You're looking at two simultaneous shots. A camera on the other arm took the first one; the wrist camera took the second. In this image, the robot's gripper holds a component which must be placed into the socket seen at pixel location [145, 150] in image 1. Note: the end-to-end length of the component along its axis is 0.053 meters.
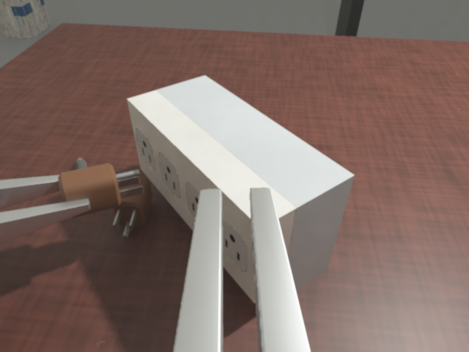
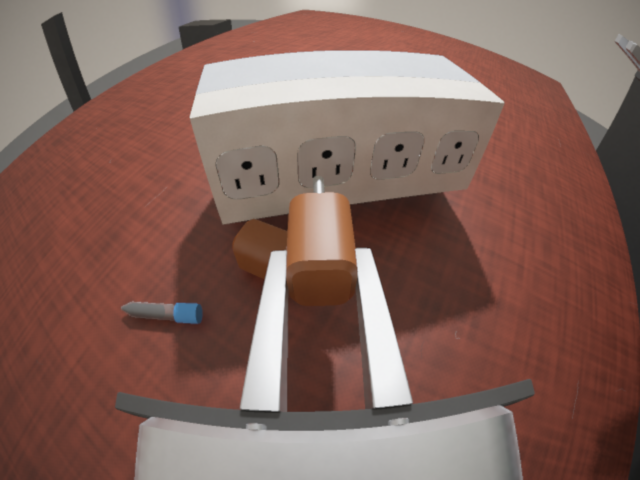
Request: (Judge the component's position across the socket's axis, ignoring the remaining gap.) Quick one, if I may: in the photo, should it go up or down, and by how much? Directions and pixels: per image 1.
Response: Up, 19.1 mm
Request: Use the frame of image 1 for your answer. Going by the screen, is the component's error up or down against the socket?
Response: The error is down on the screen.
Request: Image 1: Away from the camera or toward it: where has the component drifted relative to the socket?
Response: Toward it
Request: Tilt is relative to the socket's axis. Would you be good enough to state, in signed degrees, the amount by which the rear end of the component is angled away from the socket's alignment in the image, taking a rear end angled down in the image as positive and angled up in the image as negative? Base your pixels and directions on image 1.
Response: -9°
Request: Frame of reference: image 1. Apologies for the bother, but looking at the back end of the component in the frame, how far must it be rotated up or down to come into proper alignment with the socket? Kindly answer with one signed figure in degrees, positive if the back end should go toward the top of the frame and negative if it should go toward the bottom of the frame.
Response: -9°
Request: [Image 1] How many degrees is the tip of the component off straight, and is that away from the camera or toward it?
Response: 7°, toward the camera
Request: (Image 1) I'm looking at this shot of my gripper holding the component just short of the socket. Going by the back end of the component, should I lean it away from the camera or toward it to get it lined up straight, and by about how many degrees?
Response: Toward the camera, 7°
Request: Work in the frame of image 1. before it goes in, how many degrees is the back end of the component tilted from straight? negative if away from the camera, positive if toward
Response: -7°
